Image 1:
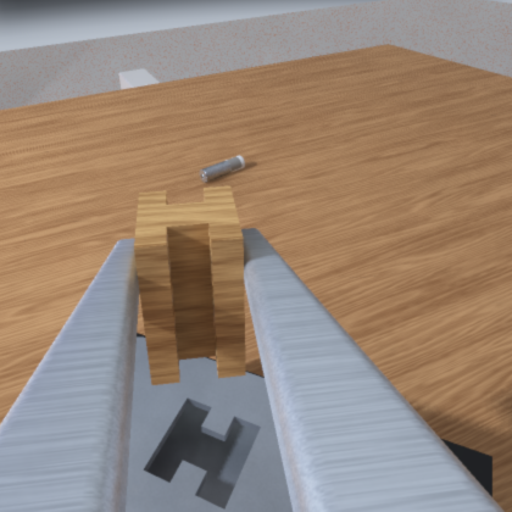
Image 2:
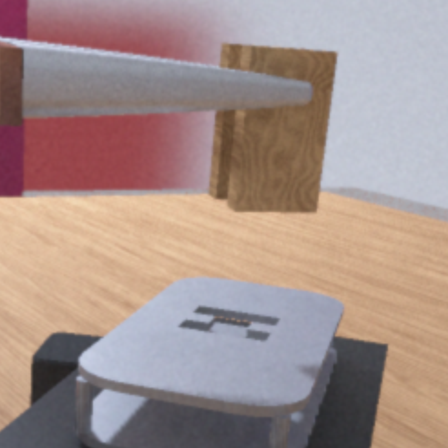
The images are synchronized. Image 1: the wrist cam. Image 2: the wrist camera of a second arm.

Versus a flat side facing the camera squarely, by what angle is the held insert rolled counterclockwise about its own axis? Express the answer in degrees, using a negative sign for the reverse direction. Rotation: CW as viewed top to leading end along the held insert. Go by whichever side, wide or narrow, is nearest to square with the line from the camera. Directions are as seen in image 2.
22
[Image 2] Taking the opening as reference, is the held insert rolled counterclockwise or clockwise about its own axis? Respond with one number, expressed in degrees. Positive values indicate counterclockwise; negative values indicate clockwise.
32
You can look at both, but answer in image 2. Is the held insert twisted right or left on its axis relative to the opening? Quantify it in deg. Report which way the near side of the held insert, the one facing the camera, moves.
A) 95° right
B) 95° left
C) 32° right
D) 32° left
C
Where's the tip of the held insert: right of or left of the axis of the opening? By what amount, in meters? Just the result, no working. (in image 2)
0.0056 m right
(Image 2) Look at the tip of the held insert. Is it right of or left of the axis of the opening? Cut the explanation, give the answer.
right
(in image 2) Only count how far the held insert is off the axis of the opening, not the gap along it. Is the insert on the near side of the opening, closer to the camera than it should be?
No
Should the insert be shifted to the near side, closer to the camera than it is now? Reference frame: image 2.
Yes
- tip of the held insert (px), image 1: [196, 344]
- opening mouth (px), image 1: [204, 447]
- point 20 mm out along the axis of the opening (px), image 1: [199, 406]
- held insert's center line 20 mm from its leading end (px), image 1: [192, 294]
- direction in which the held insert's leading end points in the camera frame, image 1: [0.04, 0.91, 0.42]
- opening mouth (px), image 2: [230, 322]
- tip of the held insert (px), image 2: [260, 203]
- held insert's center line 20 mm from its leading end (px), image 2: [267, 141]
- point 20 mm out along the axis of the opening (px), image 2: [236, 264]
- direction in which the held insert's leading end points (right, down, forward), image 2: [-0.07, 0.94, 0.35]
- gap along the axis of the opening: 0.0407 m
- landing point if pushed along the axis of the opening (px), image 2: [247, 323]
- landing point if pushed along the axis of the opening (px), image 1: [205, 431]
